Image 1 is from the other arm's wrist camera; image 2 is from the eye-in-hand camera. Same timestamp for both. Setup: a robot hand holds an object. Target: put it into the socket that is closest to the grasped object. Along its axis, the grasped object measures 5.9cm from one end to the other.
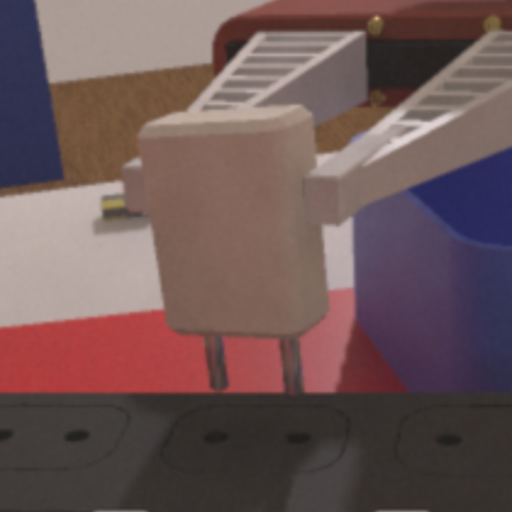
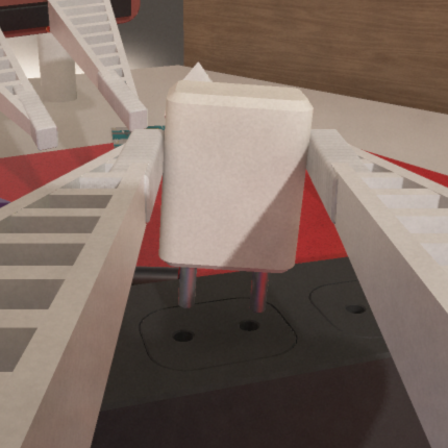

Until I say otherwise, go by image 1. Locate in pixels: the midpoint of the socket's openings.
[256, 437]
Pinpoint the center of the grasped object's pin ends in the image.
[256, 390]
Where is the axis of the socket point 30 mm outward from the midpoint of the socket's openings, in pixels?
[245, 311]
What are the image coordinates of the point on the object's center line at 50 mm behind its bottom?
[228, 162]
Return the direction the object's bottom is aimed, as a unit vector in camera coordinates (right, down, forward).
[0.13, 0.87, 0.47]
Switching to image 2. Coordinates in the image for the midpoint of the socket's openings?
[216, 330]
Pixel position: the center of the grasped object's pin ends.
[221, 307]
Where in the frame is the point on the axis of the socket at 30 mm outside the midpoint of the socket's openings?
[216, 229]
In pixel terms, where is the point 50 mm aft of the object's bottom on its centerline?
[236, 127]
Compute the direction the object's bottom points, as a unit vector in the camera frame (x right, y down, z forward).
[-0.07, 0.95, 0.31]
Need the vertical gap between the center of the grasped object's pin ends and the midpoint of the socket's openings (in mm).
9.4 mm
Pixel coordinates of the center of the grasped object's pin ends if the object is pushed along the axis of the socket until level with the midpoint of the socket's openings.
[221, 338]
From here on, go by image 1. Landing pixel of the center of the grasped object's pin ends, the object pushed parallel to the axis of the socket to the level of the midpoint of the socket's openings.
[259, 428]
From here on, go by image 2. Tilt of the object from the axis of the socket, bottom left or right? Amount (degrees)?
Left, 4°
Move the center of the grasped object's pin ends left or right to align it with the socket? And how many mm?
Left, 1.3 mm
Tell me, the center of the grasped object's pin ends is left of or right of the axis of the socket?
Right
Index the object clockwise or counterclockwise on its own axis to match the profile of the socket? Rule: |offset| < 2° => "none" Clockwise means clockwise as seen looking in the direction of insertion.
Counterclockwise
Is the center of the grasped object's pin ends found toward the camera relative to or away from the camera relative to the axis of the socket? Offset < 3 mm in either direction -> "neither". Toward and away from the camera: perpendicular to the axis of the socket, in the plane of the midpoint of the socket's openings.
Toward
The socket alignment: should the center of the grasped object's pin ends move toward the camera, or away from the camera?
Away
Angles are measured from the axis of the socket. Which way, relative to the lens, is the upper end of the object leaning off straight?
Toward the lens
